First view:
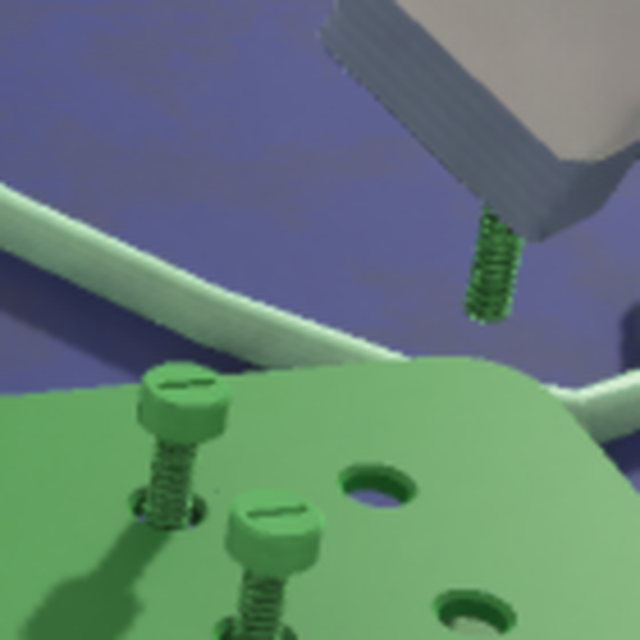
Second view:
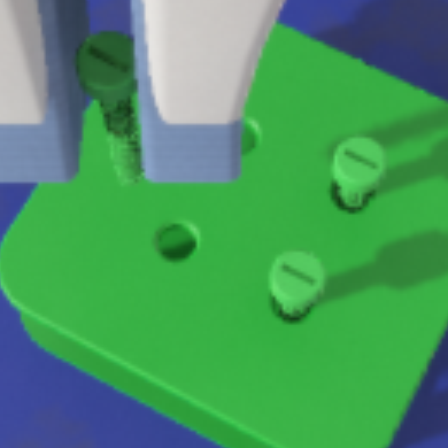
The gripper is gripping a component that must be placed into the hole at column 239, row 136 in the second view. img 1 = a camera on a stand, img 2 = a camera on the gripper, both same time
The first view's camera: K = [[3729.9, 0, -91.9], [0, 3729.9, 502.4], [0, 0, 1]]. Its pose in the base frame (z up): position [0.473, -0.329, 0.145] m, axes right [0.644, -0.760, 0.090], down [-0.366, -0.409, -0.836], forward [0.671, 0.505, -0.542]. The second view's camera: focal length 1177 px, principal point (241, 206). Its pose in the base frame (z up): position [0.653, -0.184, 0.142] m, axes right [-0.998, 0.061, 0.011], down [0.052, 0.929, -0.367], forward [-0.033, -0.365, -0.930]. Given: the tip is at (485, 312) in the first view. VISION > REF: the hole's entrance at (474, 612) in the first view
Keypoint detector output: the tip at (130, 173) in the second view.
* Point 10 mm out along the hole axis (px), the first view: (502, 477)
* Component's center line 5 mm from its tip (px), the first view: (499, 243)
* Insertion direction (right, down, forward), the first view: [-0.09, 0.84, 0.54]
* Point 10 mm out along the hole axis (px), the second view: (240, 97)
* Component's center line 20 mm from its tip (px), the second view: (112, 83)
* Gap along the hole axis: 13 mm
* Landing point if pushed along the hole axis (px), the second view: (139, 217)
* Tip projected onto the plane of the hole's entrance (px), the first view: (451, 480)

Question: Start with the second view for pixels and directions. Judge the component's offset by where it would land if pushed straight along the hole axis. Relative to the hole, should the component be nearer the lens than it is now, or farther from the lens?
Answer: Farther

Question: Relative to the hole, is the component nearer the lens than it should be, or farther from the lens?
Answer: Nearer

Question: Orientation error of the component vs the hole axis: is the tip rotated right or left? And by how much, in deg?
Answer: 0 deg

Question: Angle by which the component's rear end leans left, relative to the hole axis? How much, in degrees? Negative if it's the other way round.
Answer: 0

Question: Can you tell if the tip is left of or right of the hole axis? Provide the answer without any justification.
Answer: Left

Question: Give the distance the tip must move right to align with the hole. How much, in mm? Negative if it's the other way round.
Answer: 12
